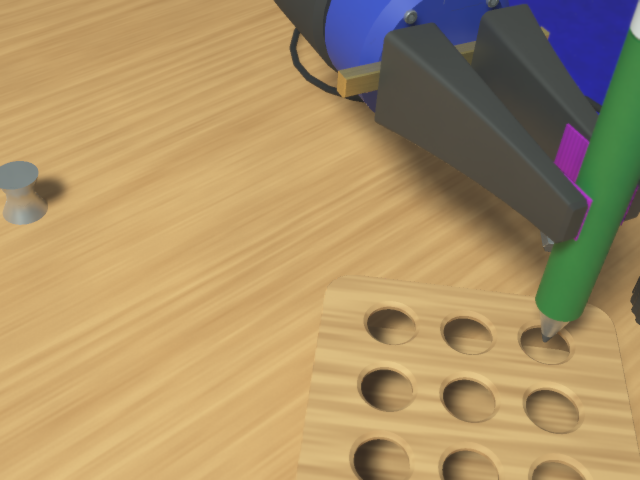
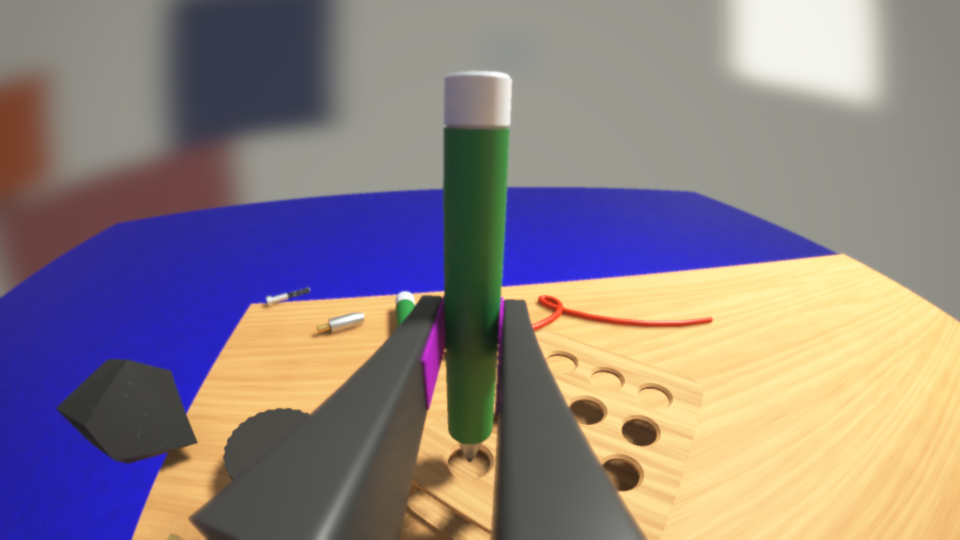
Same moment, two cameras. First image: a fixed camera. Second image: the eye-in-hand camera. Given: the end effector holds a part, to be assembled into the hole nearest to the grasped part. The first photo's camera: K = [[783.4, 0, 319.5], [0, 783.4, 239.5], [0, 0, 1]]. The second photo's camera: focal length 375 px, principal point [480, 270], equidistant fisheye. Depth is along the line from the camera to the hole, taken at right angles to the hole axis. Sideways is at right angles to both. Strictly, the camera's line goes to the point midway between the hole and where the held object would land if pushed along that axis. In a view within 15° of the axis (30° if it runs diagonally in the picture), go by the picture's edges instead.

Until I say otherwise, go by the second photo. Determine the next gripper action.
It's lined up and straight, so slide it straight in.
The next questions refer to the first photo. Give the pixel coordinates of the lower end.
[544, 340]
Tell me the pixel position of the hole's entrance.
[546, 341]
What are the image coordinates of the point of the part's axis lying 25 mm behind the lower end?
[562, 294]
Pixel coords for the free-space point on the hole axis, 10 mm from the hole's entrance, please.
[553, 323]
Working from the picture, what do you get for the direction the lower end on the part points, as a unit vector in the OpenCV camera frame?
[-0.04, 0.71, 0.70]
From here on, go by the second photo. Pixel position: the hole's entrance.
[468, 460]
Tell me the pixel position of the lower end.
[469, 461]
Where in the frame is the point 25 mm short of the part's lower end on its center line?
[470, 419]
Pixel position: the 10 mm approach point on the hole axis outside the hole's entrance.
[468, 445]
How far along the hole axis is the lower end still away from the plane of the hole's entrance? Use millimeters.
0.2 mm
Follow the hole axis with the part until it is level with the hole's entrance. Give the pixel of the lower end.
[469, 461]
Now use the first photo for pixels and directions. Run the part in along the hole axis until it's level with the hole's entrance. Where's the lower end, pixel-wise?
[544, 341]
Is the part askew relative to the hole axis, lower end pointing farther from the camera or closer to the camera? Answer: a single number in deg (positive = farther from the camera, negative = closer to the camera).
+1
